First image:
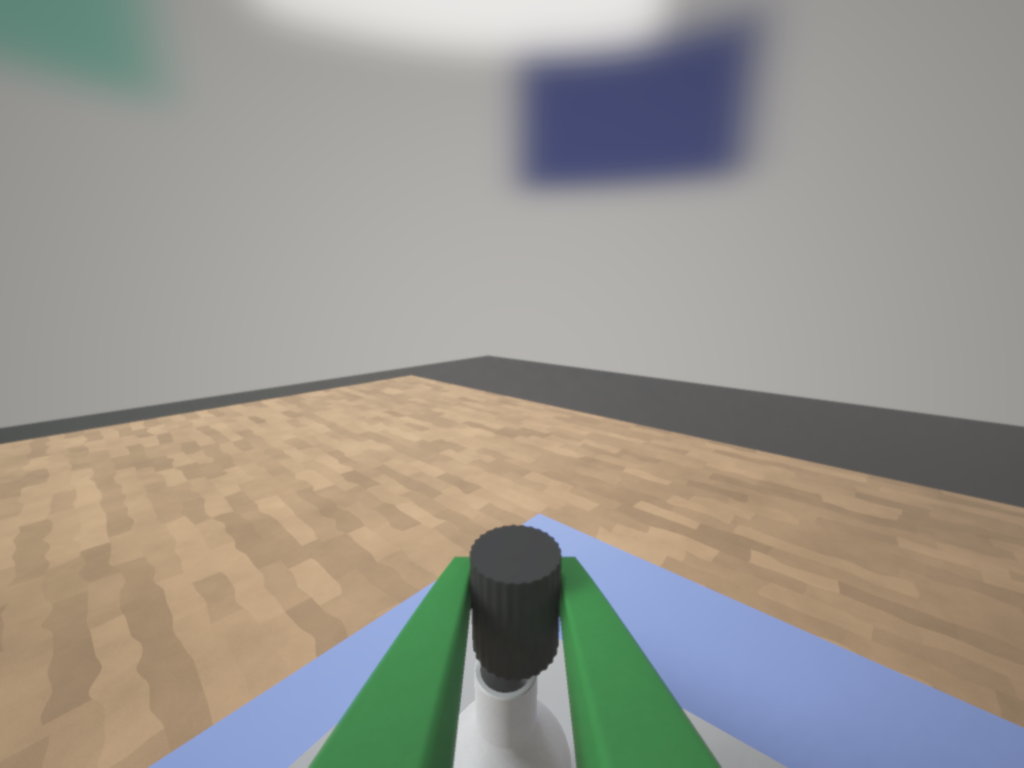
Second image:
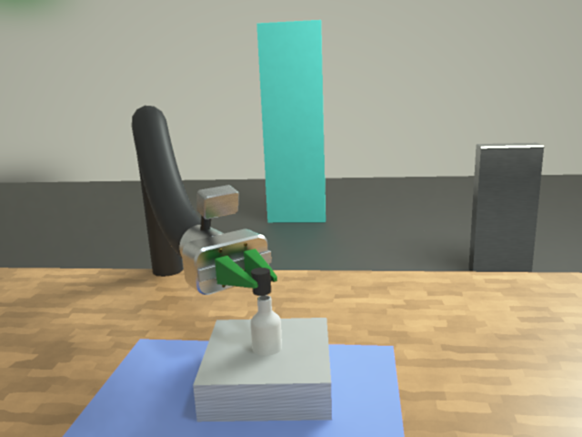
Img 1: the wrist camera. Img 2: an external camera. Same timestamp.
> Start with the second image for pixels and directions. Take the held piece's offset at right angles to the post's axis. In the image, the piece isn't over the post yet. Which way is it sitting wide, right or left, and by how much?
Left, 1.9 mm
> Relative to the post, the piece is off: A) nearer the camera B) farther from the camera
A
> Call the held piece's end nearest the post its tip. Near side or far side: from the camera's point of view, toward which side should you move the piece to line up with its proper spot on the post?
Far side
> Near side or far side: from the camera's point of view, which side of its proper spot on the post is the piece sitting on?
Near side
